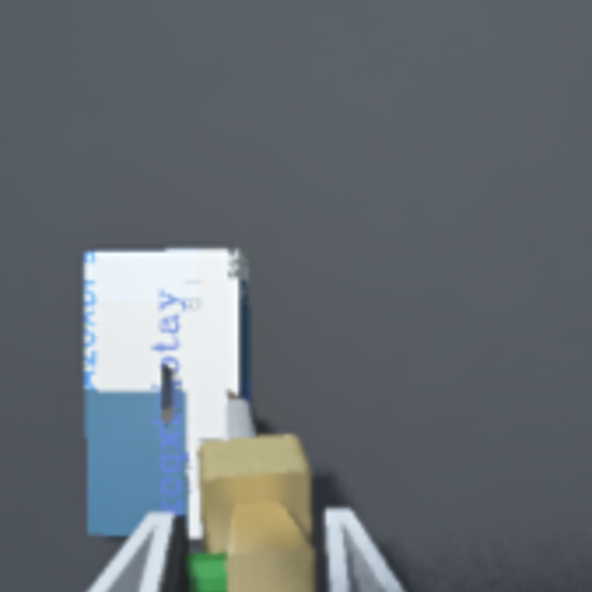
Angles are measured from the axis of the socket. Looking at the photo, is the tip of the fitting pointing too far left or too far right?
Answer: It's pointing too far left.
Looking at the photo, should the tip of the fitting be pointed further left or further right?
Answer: It should be pointed further right.
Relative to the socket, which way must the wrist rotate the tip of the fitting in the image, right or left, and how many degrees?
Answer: Right, 14 degrees
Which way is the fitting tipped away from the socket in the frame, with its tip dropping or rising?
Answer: rising
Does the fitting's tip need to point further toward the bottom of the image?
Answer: Yes
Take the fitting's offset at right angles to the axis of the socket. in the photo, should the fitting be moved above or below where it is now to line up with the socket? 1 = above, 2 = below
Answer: 1
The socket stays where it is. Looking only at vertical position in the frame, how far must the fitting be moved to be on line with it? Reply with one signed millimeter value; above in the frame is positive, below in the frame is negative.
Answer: +2.4 mm
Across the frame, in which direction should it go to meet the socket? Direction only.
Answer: left
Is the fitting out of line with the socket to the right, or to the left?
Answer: right
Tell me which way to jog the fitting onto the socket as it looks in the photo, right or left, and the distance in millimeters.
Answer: Left, 9.2 millimeters
